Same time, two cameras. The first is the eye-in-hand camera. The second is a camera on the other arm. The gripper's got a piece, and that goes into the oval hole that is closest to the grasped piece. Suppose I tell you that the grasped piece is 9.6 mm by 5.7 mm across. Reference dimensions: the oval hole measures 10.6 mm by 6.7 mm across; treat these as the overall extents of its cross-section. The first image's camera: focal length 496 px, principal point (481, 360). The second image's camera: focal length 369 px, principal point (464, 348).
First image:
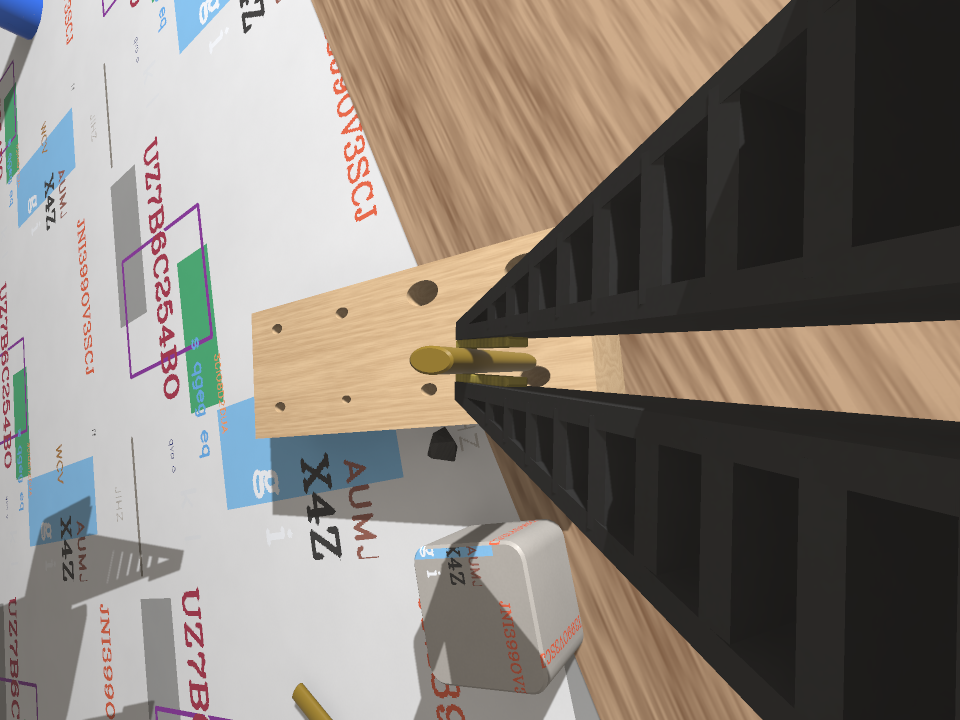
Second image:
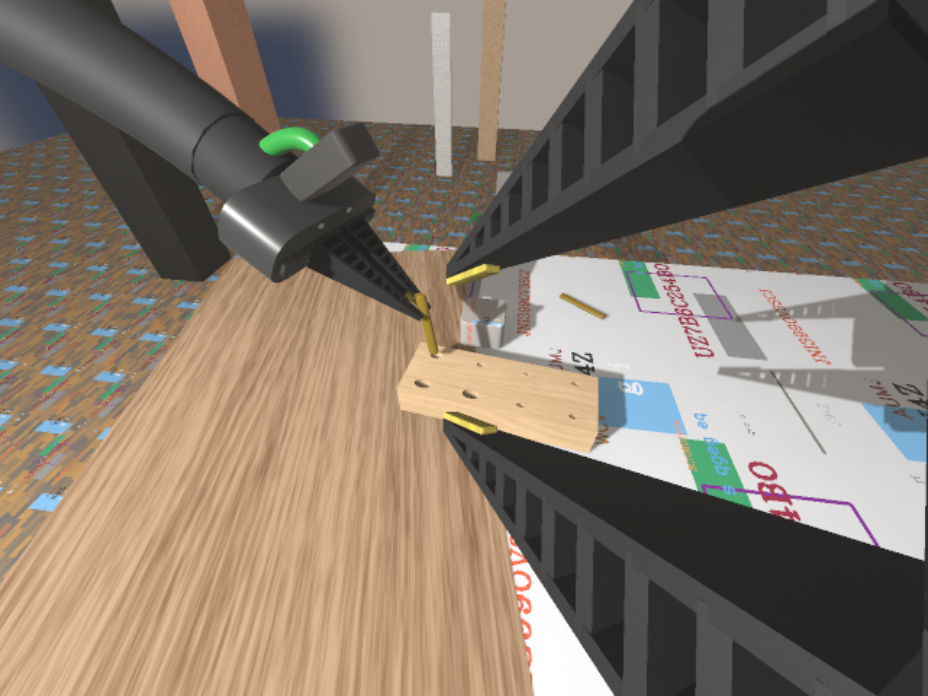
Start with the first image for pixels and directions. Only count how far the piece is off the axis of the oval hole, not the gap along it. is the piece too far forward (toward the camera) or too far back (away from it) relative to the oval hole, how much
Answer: too far back, 0.7 mm

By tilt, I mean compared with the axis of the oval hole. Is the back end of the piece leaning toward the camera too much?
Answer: Yes

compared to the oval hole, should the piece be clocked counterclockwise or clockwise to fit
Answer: counterclockwise

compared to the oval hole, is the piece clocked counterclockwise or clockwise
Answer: clockwise

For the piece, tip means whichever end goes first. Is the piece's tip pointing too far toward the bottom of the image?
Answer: No

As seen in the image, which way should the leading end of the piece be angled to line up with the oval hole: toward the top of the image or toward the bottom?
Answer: bottom

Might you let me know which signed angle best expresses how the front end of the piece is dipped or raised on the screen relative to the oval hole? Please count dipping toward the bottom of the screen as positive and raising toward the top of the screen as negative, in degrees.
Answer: -1.5°

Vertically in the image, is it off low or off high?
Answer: High

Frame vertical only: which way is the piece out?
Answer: Toward the top

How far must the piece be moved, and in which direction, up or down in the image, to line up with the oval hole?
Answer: 4.5 mm down
